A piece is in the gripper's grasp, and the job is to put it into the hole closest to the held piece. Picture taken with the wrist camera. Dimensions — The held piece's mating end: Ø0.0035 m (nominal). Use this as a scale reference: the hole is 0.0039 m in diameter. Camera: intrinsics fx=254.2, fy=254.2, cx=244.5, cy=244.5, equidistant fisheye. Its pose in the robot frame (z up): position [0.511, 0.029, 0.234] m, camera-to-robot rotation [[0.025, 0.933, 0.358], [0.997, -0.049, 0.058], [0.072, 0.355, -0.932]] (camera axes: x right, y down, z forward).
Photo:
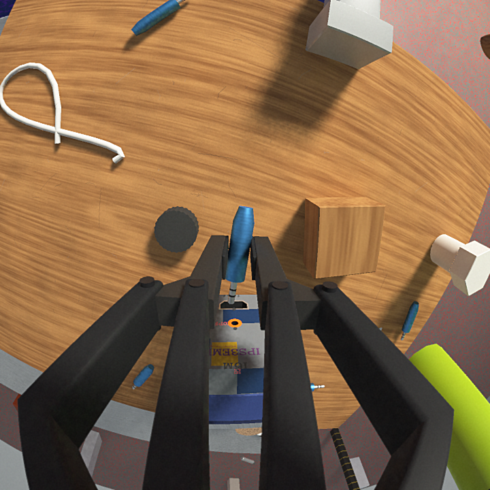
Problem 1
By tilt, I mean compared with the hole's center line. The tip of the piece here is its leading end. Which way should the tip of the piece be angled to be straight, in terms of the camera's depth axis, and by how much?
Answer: Away from the camera, 6°

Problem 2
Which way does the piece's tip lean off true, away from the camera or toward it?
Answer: Toward

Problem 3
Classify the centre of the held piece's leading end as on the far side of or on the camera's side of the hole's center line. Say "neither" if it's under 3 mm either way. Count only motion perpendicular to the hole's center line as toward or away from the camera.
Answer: far side

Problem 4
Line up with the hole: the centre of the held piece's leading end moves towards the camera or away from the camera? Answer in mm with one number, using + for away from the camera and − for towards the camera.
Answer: -4

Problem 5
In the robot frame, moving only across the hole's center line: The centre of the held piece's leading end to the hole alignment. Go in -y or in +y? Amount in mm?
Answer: +y, 2 mm

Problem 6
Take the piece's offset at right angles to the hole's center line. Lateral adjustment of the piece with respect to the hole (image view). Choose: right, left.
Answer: Right

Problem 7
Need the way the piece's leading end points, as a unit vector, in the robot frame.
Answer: [0.98, -0.19, 0.10]

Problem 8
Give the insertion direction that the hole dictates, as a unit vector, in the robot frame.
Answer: [1.00, -0.06, 0.00]

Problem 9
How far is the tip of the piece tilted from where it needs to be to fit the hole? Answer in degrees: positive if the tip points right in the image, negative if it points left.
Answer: -8°

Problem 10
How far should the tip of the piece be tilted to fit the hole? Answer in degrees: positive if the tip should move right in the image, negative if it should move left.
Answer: +8°

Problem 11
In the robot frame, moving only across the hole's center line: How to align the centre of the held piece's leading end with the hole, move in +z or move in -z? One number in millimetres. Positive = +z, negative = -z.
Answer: 4
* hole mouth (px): (234, 323)
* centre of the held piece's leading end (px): (230, 302)
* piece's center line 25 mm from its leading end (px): (237, 257)
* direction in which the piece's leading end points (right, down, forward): [-0.16, 0.96, 0.24]
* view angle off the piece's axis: 62°
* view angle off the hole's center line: 52°
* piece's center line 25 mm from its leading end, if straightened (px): (231, 259)
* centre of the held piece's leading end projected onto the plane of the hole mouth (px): (230, 318)
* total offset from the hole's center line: 4 mm
